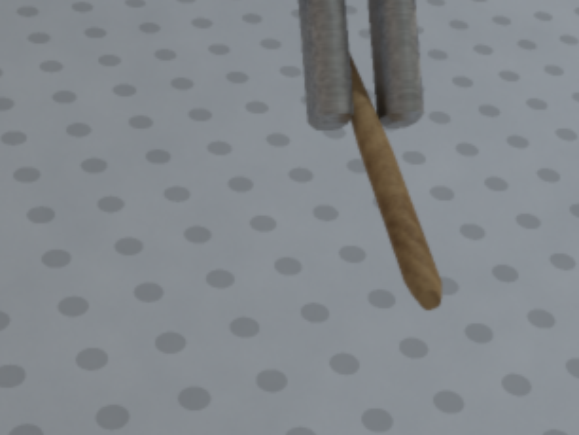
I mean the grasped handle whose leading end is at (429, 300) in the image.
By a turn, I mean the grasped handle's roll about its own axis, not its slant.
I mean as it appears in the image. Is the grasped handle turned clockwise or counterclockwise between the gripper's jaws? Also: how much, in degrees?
counterclockwise, 30.9°
